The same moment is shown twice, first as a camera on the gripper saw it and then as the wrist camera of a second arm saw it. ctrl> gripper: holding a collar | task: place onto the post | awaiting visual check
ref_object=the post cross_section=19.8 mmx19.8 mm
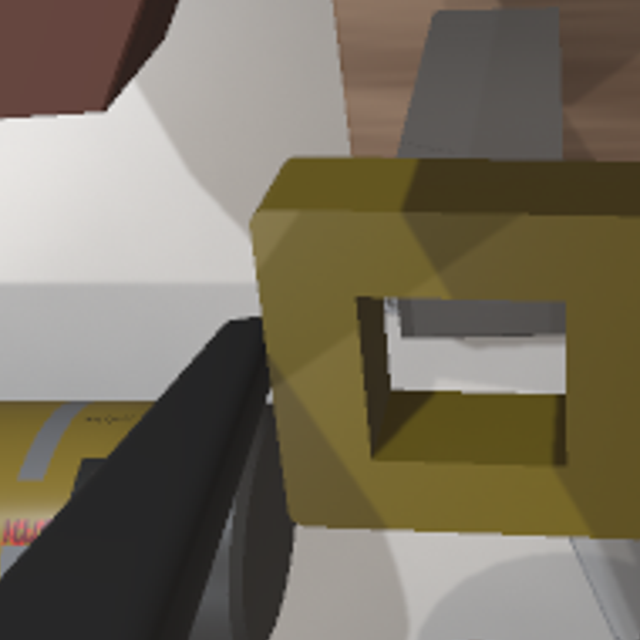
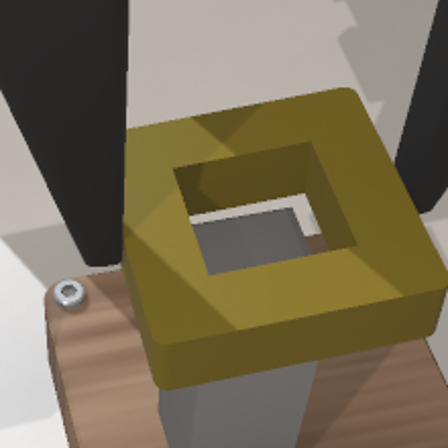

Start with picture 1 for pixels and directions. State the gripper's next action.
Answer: Tilt the collar's rear end 3° to the right, pivoting on its leading end. Move the collar 3 mm nearer to the camera. Then guide it straight on.
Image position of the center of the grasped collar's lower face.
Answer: (476, 317)
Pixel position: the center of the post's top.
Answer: (479, 278)
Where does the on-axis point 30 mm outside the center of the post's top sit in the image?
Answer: (459, 487)
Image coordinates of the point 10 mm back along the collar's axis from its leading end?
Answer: (465, 377)
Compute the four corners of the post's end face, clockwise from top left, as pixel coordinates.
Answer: (402, 220), (546, 216), (551, 333), (414, 336)
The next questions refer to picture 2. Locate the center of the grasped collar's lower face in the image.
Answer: (258, 256)
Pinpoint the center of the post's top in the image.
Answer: (251, 257)
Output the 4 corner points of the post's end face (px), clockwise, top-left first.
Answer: (187, 227), (285, 209), (318, 288), (215, 307)
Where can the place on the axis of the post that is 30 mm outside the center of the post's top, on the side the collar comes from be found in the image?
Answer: (275, 110)
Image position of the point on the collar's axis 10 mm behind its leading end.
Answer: (261, 210)
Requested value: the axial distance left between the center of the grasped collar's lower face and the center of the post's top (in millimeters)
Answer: 3
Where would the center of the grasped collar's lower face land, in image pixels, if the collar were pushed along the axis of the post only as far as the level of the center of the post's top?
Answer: (255, 271)
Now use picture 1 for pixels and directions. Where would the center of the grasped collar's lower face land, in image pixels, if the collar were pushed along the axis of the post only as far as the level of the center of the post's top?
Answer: (478, 298)
